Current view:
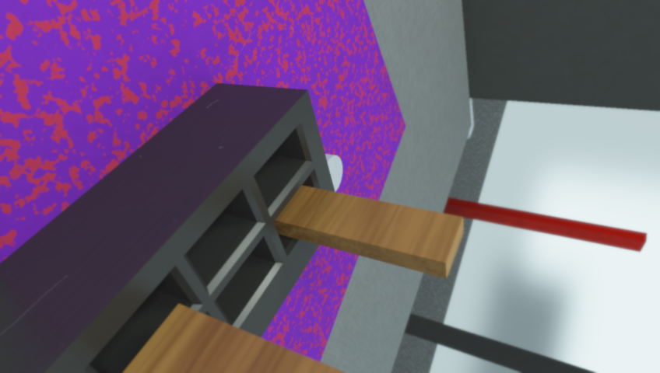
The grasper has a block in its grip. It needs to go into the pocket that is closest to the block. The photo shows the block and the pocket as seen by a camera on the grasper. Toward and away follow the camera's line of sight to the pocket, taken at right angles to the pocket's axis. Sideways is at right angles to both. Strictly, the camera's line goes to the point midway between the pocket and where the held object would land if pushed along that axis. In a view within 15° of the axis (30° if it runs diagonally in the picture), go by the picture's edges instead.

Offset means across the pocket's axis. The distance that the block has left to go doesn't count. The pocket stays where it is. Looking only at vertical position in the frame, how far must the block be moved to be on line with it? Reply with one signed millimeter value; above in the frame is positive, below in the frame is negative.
+1.6 mm
